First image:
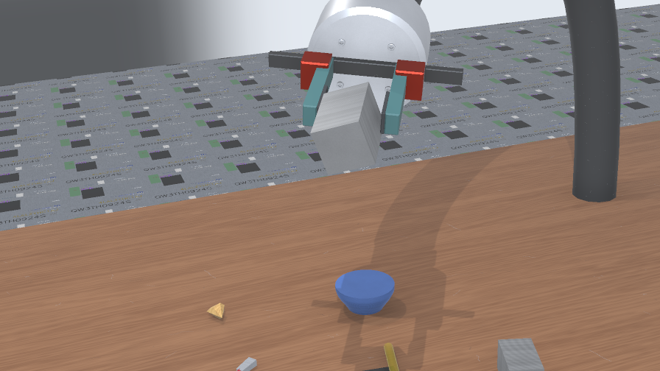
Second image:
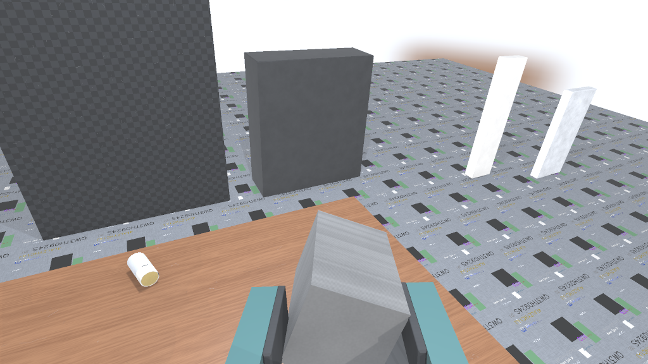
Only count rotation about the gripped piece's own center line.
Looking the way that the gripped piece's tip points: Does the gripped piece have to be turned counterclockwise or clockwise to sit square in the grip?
Counterclockwise
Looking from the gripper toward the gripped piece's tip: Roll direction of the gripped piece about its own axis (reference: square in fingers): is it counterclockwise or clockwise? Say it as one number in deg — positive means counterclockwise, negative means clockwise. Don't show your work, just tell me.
-22
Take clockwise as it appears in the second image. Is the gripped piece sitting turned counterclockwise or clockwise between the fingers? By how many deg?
22 degrees clockwise
